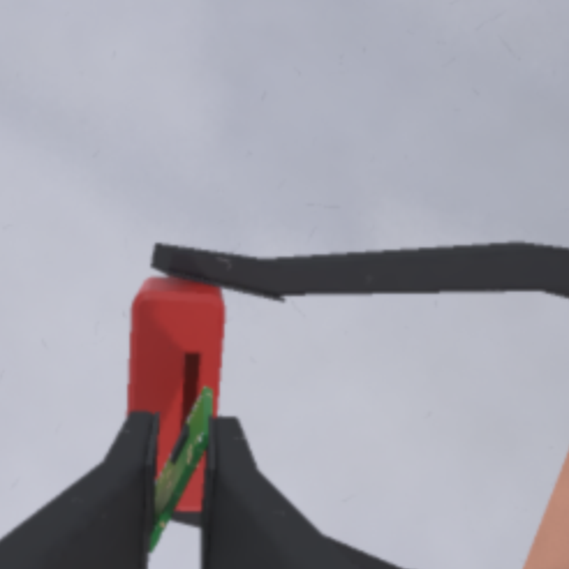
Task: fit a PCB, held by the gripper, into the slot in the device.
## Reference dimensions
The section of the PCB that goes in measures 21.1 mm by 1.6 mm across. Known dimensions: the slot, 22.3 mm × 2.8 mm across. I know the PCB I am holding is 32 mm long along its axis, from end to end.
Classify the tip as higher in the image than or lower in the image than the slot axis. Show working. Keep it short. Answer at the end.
Tip at (182, 438), slot at (188, 412)
Gap along the axis ≈ 6.5 mm
Pushed straight in, it lands at (183, 429)
Its miss has a component of 17.1 px toward the bottom of the picture
Scale that way ≈ 5.14 px/mm
Offset = 17.1 / 5.14 = 3.3 mm
Final answer: lower
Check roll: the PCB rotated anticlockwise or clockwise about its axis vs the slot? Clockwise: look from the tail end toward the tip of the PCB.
clockwise
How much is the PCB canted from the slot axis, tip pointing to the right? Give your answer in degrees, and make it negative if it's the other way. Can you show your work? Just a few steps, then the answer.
Tip at (182, 438)
30 mm back along its center line: (177, 490)
If it were straight, that would be at (179, 487)
The difference has a component of 1.9 px to the left
At about 6.48 px/mm, that's 1.9 / 6.48 = 0.3 mm
Its tail end leans asin(0.3 / 30) = 1° that way, so its tip points to the right
Final answer: 1
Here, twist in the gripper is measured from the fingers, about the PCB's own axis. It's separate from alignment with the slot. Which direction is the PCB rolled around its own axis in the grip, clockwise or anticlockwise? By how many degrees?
22° clockwise
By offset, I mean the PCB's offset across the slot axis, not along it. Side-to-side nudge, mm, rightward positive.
1.0 mm
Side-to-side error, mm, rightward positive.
-1.0 mm
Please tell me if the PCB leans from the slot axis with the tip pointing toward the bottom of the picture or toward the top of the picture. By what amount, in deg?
1° up
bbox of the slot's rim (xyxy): [177, 352, 200, 469]
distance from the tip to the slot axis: 3.5 mm
